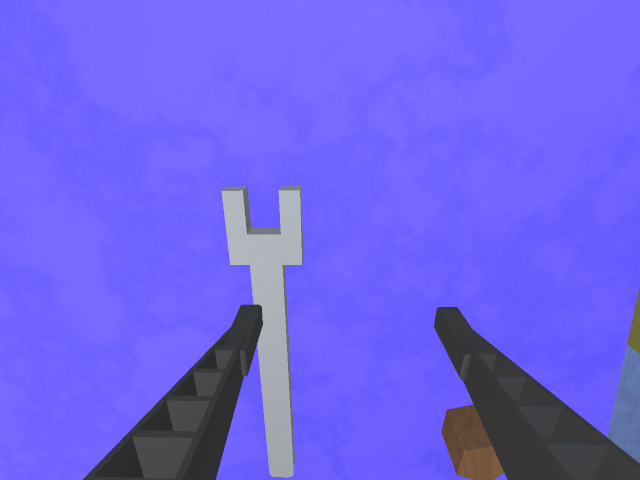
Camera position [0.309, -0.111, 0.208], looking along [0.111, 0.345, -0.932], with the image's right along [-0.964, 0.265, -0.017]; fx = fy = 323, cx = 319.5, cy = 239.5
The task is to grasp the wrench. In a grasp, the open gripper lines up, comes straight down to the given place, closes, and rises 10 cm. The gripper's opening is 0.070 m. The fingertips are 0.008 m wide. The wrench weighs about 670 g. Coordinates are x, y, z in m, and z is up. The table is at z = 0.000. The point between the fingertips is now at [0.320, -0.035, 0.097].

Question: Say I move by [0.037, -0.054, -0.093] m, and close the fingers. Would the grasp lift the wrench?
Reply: No.

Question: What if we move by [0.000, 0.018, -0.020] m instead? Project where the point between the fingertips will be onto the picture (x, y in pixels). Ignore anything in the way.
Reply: [354, 321]

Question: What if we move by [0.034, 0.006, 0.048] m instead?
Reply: [247, 455]

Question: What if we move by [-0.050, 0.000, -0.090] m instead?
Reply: [414, 219]

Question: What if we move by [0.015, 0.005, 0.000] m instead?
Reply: [317, 333]

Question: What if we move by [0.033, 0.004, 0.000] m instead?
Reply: [273, 340]

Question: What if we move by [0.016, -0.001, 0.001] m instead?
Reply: [310, 324]

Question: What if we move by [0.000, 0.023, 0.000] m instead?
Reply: [360, 360]

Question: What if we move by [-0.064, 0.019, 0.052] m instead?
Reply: [622, 441]
